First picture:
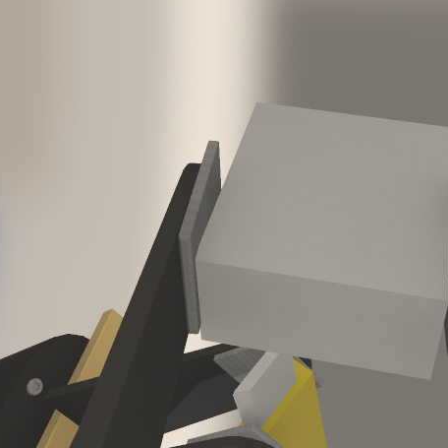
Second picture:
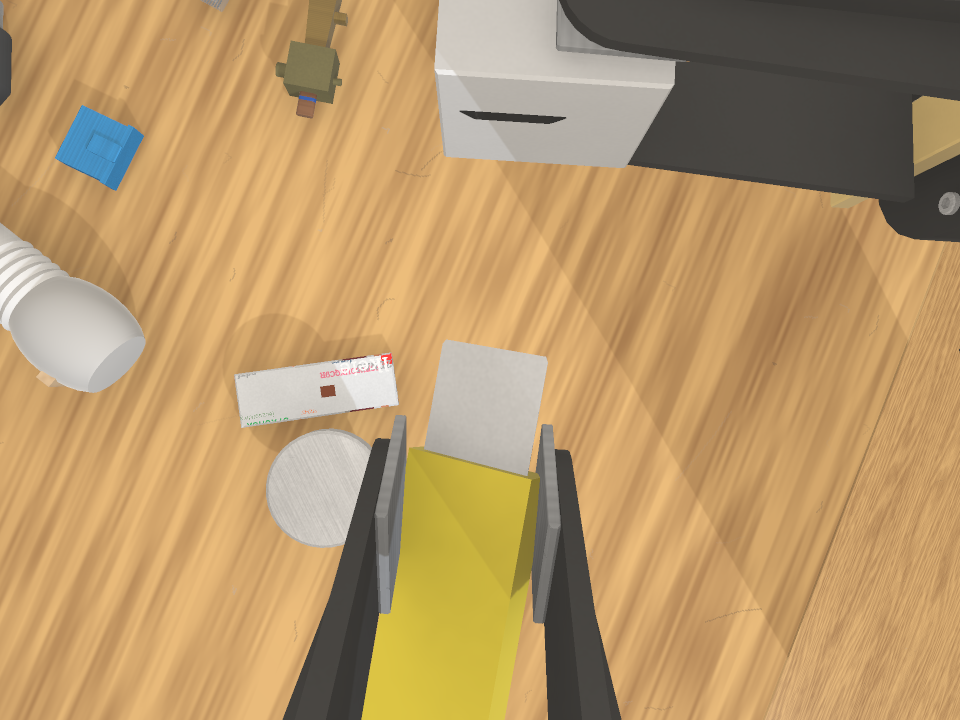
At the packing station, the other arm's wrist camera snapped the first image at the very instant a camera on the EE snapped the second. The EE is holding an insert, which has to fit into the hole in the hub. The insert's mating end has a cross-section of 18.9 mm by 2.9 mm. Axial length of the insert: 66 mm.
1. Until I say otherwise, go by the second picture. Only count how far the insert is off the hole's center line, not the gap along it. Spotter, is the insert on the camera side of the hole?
Yes
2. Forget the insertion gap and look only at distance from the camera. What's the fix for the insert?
Move it away from the camera.
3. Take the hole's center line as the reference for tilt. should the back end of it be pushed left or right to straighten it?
right
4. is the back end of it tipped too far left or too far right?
left
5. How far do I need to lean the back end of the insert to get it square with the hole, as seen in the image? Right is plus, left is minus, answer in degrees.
6.7°
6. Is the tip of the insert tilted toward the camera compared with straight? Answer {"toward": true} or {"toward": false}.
{"toward": true}
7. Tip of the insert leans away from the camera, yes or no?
No
